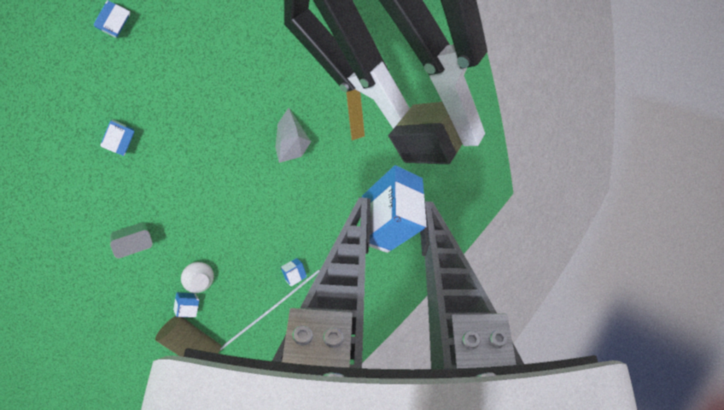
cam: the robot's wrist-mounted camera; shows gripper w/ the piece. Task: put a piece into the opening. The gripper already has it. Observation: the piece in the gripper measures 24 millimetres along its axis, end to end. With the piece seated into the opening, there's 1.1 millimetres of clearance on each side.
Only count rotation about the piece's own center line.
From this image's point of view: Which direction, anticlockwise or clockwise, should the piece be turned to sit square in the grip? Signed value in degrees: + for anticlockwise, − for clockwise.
30

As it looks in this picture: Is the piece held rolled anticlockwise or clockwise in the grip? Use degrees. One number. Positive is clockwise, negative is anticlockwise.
30

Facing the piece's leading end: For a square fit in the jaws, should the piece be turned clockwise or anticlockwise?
Clockwise
